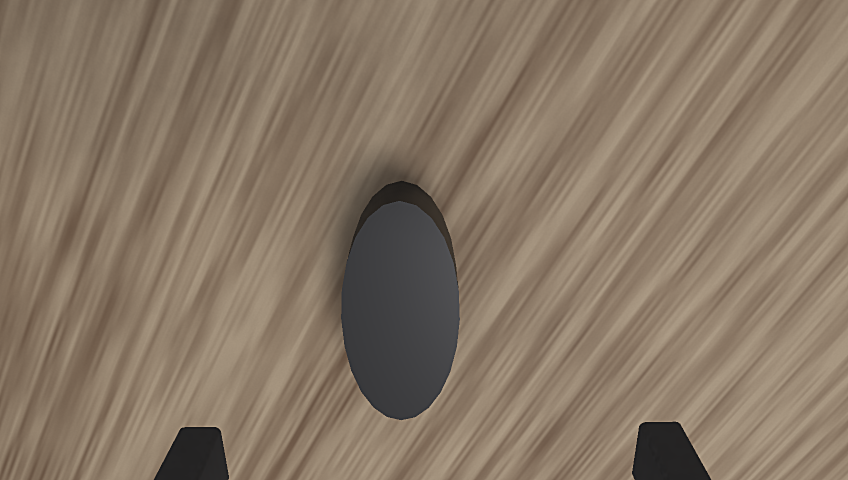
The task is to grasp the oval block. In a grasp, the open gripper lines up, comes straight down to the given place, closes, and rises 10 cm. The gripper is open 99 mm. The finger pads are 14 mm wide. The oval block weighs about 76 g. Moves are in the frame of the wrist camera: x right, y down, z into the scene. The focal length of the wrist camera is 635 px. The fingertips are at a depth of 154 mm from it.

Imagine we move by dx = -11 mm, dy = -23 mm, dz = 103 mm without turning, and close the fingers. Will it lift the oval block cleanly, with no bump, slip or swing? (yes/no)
yes
